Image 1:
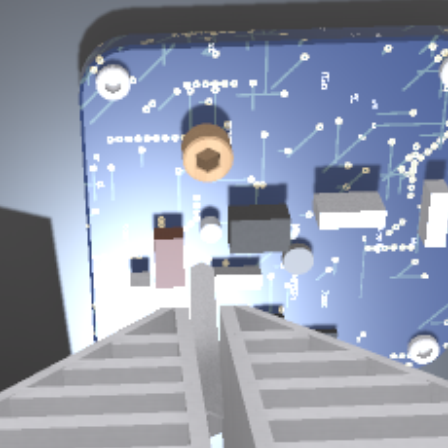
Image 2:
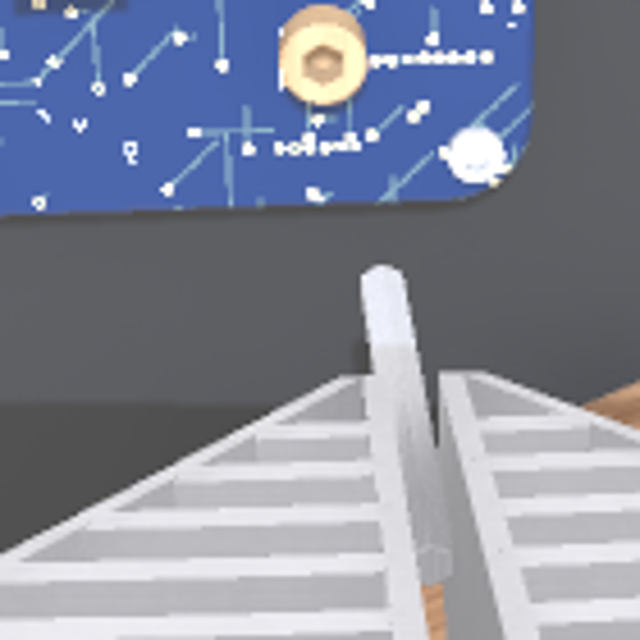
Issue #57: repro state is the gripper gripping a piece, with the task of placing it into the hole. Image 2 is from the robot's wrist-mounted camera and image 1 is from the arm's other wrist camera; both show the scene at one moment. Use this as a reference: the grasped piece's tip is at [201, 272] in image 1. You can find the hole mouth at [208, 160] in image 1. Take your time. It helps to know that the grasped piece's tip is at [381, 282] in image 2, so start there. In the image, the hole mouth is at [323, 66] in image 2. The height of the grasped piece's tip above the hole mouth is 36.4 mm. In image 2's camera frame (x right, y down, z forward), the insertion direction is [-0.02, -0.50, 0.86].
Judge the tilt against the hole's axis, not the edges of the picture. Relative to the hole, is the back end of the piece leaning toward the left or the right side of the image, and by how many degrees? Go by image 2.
Toward the right side, 2 degrees
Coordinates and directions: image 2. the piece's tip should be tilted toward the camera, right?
no
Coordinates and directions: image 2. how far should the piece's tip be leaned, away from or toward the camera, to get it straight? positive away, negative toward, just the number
+2°
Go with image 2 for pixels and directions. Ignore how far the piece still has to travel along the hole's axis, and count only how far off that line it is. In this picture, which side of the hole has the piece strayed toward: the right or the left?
It has strayed toward the right.
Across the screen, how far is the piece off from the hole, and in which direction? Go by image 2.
3.3 mm to the right
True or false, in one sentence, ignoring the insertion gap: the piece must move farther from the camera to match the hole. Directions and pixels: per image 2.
False, it must not move farther from the camera.
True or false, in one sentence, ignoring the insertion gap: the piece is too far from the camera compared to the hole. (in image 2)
True, it is too far from the camera.
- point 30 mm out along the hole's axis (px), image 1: [223, 257]
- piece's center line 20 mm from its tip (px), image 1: [205, 360]
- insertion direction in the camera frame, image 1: [-0.02, -0.50, 0.86]
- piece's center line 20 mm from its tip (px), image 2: [409, 447]
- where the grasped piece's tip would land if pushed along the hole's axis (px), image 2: [360, 81]
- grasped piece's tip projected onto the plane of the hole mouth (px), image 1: [186, 151]
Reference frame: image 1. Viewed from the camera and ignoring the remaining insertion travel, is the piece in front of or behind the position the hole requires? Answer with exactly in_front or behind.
in_front
